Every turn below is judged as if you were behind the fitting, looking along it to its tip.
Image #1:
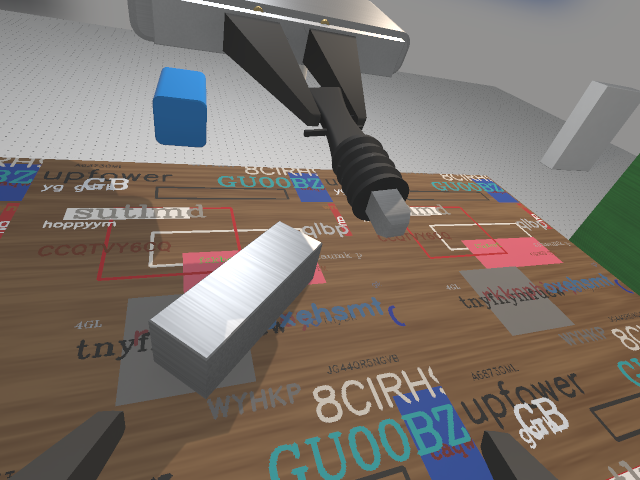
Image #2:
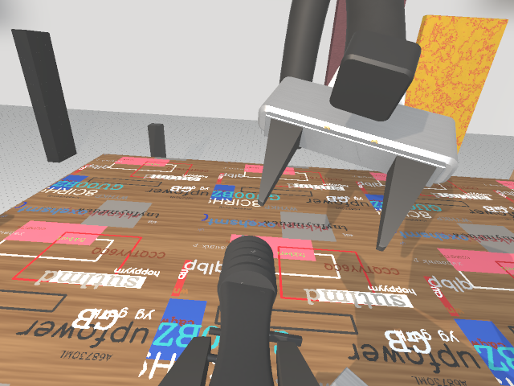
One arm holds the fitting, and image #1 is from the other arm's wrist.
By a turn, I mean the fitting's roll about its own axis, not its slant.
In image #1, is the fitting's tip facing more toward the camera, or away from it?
Toward

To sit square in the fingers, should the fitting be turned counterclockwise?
Yes
